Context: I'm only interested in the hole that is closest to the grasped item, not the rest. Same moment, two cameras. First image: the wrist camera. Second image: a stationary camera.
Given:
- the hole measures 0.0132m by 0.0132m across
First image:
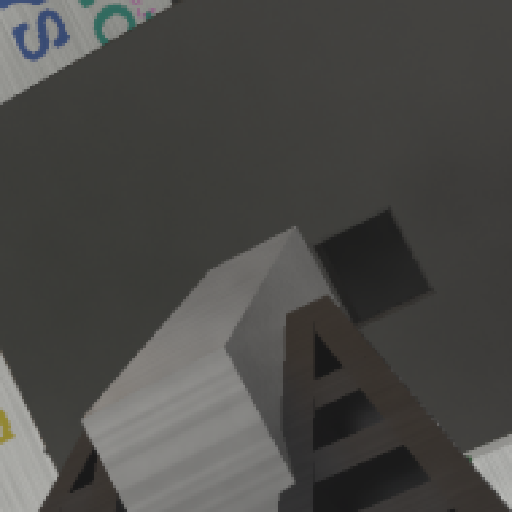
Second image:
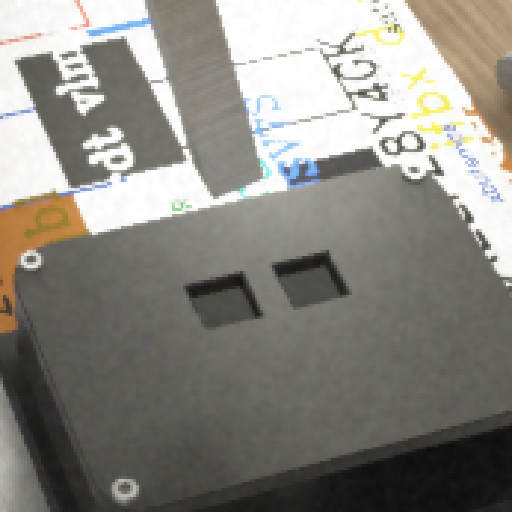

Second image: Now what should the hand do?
Tilt the grasped item's rear end 14° to the right and 3° further from the camera, pivoting on its tip. Move the grasped item 1 mm to the right and 6 mm further from the camera. Then push it straight in.
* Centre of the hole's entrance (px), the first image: (370, 268)
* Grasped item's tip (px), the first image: (276, 291)
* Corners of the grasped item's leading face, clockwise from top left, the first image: (210, 269), (295, 225), (343, 313), (256, 357)
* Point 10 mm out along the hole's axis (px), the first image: (351, 281)
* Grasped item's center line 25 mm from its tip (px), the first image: (259, 324)
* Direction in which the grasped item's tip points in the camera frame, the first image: [0.19, 0.05, 0.98]
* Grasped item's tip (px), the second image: (229, 171)
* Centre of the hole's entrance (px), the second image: (224, 300)
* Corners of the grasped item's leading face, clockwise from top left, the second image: (193, 165), (244, 142), (265, 178), (213, 201)
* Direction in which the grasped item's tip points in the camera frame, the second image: [0.22, 0.71, 0.67]
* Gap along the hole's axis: 46 mm
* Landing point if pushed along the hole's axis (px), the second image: (218, 319)
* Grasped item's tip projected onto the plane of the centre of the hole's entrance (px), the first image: (372, 230)

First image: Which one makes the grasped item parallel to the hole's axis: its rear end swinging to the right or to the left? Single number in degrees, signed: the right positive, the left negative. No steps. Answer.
-14

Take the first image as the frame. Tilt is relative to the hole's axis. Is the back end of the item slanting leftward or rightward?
It slants rightward.
